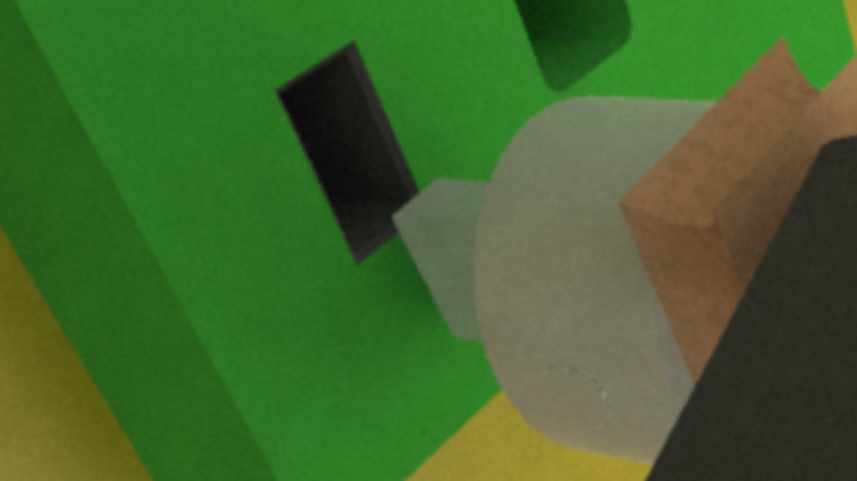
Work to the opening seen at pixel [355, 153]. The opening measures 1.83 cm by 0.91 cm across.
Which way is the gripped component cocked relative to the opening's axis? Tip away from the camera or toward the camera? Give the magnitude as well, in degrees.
0°
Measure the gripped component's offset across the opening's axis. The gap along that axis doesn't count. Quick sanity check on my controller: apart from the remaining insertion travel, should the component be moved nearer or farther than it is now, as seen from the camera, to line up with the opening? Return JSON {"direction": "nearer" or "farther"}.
{"direction": "nearer"}
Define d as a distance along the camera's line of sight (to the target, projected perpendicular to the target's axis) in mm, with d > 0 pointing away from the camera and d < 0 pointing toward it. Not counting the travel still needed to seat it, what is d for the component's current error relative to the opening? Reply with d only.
10
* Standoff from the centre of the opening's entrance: 3 mm
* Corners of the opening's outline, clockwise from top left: [284, 93], [351, 51], [419, 208], [359, 254]
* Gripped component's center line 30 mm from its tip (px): [665, 284]
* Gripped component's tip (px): [442, 258]
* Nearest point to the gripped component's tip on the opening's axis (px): [373, 155]
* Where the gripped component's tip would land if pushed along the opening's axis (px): [424, 256]
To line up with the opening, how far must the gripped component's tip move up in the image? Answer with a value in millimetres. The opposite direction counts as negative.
10
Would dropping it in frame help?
No
